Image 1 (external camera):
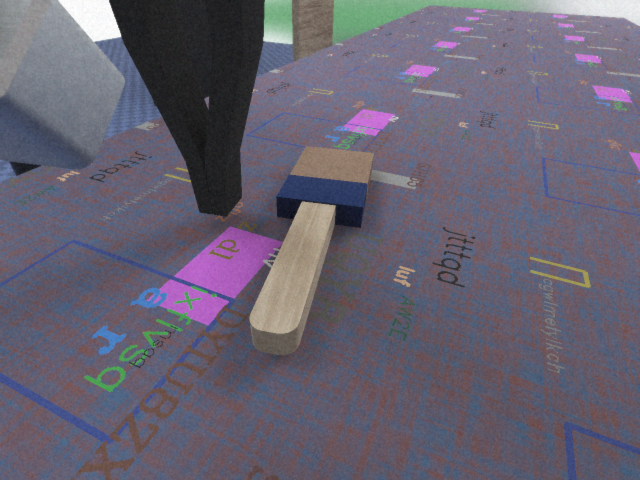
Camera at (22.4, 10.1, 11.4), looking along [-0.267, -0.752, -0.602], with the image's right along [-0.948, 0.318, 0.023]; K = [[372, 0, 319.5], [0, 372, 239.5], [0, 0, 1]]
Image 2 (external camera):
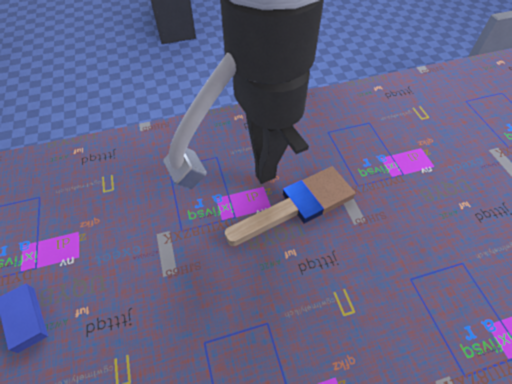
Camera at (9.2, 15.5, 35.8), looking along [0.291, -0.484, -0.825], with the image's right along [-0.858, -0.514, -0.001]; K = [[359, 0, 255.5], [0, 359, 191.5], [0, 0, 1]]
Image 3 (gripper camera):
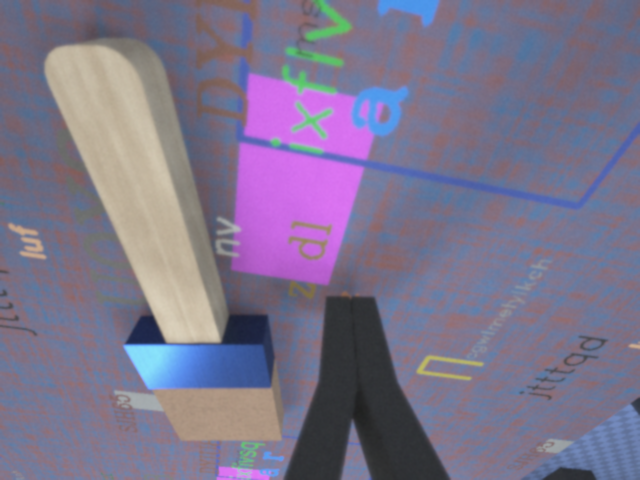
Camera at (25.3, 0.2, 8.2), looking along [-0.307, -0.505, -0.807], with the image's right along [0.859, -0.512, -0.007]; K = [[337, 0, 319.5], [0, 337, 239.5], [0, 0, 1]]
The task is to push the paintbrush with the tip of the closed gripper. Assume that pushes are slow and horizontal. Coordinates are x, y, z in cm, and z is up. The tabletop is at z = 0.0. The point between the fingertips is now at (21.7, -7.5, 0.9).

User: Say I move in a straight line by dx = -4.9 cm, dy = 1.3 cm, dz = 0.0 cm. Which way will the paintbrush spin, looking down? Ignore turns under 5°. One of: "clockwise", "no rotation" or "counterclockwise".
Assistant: no rotation

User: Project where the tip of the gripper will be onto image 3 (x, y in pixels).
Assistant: (208, 344)

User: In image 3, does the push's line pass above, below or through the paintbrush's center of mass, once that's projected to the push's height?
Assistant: Through it
